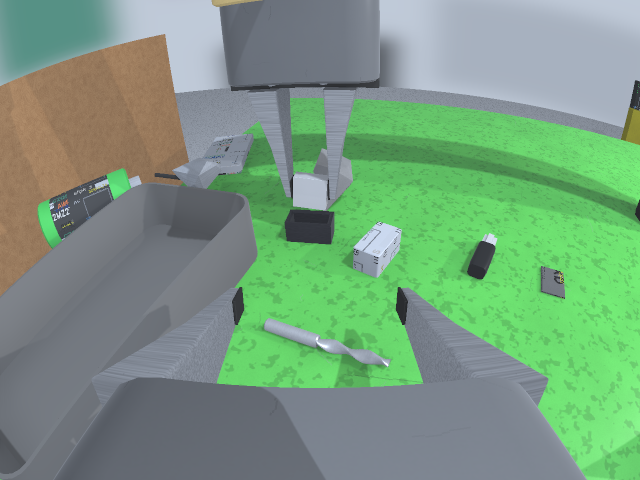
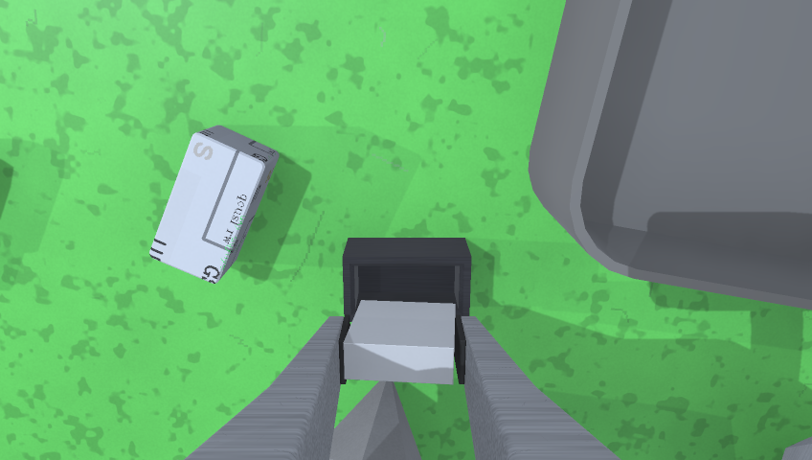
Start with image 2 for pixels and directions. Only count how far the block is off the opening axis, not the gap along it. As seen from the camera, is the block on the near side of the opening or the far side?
far

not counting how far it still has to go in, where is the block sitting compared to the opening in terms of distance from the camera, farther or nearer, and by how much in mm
farther, 5 mm

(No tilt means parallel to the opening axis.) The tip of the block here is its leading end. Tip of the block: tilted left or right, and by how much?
Right by 6°
